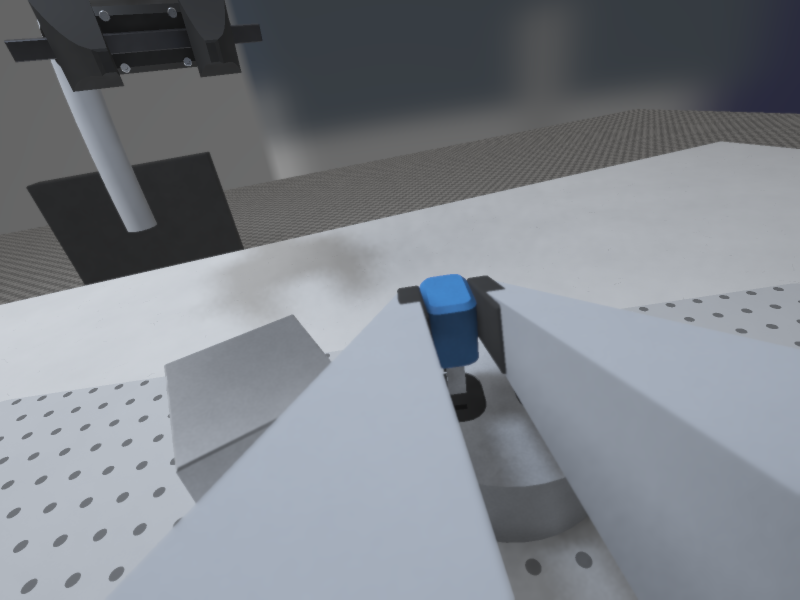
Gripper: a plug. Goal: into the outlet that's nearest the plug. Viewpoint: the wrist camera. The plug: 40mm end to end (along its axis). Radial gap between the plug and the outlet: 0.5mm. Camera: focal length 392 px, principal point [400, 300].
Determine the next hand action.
Roll the plug 3 degrees clockwise, as seen from its top. Then push it straight in.
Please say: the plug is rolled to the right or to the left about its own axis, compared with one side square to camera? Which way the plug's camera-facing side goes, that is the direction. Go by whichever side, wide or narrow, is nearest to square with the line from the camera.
right
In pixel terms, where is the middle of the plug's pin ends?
[454, 381]
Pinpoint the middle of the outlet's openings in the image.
[455, 395]
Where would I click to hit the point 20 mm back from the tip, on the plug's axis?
[450, 338]
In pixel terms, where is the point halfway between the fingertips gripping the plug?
[445, 307]
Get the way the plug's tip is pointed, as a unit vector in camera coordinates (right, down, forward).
[0.14, 0.86, 0.49]
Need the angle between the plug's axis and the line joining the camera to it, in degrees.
48
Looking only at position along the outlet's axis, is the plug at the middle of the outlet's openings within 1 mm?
no
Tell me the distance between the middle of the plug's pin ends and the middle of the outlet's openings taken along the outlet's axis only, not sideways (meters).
0.007
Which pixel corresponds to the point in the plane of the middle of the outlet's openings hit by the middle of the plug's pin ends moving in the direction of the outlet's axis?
[455, 394]
